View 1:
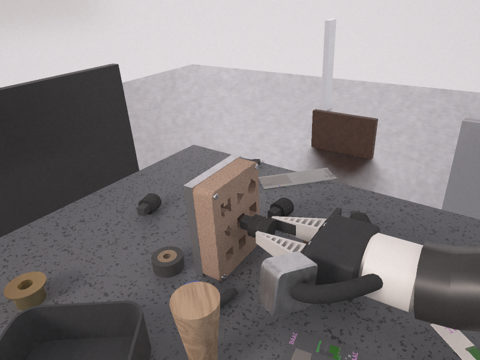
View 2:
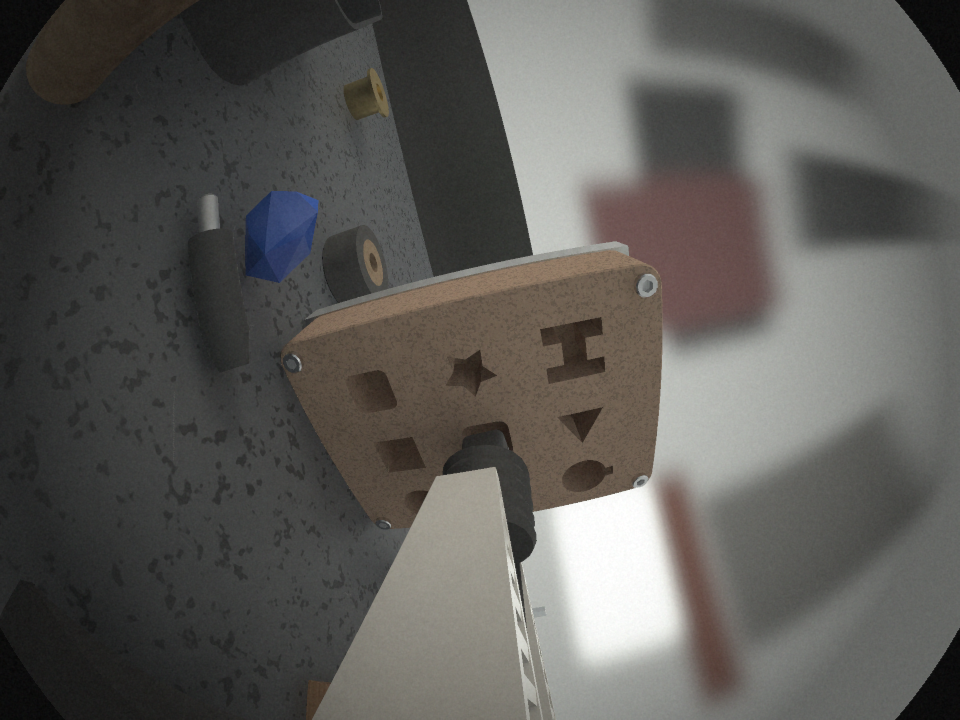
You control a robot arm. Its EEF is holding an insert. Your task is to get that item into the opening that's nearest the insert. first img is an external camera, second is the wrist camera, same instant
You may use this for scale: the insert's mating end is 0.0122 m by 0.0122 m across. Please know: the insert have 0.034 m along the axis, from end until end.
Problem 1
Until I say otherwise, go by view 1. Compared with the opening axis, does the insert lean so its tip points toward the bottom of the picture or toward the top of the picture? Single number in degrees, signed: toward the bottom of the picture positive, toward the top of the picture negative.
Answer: -1
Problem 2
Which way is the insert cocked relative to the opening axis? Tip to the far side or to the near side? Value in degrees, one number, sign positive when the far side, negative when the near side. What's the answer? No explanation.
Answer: -2
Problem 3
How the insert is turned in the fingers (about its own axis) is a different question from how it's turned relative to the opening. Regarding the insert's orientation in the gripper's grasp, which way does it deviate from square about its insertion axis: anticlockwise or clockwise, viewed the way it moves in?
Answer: Anticlockwise
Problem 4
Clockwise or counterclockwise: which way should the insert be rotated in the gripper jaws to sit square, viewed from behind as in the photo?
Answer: Clockwise
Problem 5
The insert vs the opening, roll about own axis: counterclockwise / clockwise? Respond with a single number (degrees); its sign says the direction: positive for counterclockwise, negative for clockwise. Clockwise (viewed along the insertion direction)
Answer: 5
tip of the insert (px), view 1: (242, 221)
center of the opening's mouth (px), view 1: (241, 220)
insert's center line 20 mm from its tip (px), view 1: (259, 226)
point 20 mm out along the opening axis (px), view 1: (256, 225)
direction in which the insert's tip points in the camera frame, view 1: [-0.84, -0.24, 0.48]
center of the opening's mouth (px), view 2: (488, 441)
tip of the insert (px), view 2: (486, 447)
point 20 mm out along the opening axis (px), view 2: (490, 490)
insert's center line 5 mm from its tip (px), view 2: (486, 458)
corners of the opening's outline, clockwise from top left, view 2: (459, 428), (506, 419), (514, 454), (471, 461)
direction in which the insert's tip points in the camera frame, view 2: [0.02, -0.47, 0.88]
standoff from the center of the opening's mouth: 2.3 mm
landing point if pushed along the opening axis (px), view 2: (486, 442)
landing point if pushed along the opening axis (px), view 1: (241, 220)
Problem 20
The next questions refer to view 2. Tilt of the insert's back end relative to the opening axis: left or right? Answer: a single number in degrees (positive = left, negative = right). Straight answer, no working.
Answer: 2
